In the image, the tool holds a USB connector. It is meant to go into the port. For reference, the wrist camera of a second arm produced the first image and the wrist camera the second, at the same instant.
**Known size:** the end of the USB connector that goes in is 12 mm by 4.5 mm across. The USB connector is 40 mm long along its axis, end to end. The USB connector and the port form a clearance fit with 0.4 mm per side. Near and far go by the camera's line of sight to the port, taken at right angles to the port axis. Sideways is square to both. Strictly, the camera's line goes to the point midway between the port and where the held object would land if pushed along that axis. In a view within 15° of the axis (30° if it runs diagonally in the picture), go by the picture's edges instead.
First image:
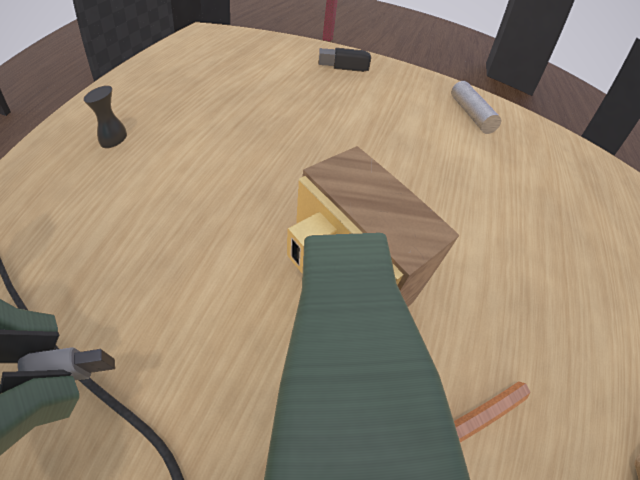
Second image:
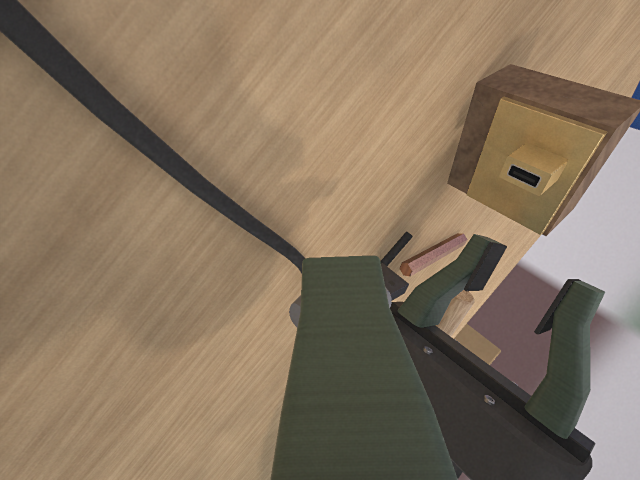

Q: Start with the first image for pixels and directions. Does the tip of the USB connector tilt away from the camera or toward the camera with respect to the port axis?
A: toward

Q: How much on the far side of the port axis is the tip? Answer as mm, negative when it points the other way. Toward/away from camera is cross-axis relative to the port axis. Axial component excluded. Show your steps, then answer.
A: The first image: tip at [108, 359], port at [295, 252]
The second image: tip at [393, 277], port at [523, 175]
Let g be the gap along the axis, d the offset away from the first image's camera, and s the offset downward in the first image
s ≈ -0.3 mm
In the first image it looks 79.3 mm out along the axis: 0.94 g + 0.34 d = 79.3
In the second image it looks -1.0 mm across the axis (down is positive): -0.99 d - 0.11 s = -1.0
Solving: g = 84.0 mm, d = 1.0 mm
Answer: 1.0

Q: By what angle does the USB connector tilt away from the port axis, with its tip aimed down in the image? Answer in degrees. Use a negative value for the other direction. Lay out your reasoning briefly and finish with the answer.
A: Tip at [108, 359]
30 mm back along its center line: [45, 368]
If it were straight, that would be at [49, 393]
The difference has a component of 24.3 px up in the image
At about 2.66 px/mm, that's 24.3 / 2.66 = 9.1 mm
Its rear end leans asin(9.1 / 30) = 18° that way, so its tip points down in the image
Answer: 18
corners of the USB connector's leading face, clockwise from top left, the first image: [100, 348], [114, 358], [115, 369], [101, 360]
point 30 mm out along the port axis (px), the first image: [230, 289]
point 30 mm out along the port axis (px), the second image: [485, 207]
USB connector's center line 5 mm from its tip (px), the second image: [384, 282]
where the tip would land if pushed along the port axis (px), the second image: [522, 173]
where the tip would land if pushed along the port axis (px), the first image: [294, 251]

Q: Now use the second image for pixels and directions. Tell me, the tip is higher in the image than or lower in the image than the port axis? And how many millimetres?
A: higher, 1.0 mm

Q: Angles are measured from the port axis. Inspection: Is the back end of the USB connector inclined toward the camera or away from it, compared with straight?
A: The back end is inclined 19° toward the camera.
